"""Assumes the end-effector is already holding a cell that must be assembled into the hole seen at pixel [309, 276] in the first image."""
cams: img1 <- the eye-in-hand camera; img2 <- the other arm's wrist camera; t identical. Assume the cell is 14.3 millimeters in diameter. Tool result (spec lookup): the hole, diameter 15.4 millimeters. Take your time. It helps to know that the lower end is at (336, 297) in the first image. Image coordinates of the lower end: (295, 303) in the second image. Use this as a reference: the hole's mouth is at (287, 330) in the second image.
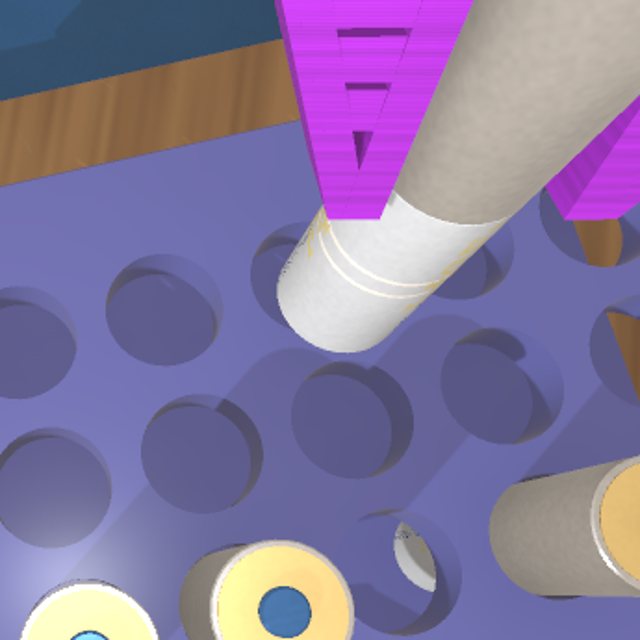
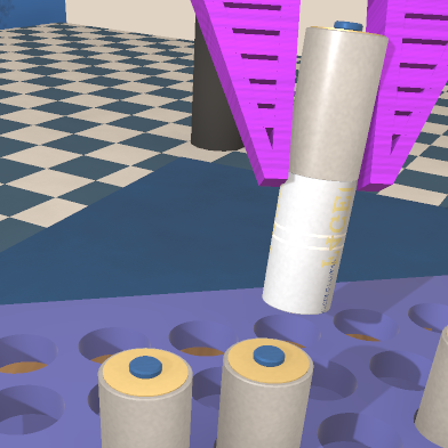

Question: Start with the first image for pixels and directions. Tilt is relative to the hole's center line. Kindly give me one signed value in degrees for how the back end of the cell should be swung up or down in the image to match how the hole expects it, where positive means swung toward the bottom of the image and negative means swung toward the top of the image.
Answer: +7°
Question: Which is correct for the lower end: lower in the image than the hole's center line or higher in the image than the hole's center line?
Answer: Lower
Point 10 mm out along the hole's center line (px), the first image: (334, 244)
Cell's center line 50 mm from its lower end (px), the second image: (347, 31)
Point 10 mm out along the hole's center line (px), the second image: (292, 291)
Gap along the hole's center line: 10.7 mm
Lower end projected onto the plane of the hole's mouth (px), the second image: (289, 346)
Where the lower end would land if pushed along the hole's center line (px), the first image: (309, 327)
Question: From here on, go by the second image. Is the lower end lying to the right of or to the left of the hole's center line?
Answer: Right
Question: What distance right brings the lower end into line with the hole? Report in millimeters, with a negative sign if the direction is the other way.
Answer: -1.0
